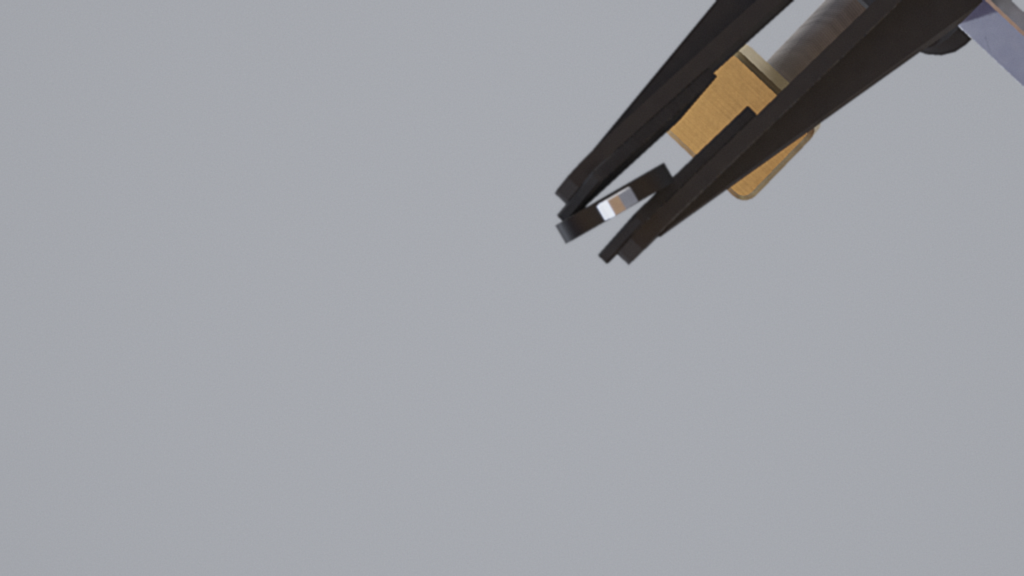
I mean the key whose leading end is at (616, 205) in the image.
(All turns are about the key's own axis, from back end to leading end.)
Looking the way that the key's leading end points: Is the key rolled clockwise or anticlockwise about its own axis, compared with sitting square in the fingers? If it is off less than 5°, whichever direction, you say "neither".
anticlockwise
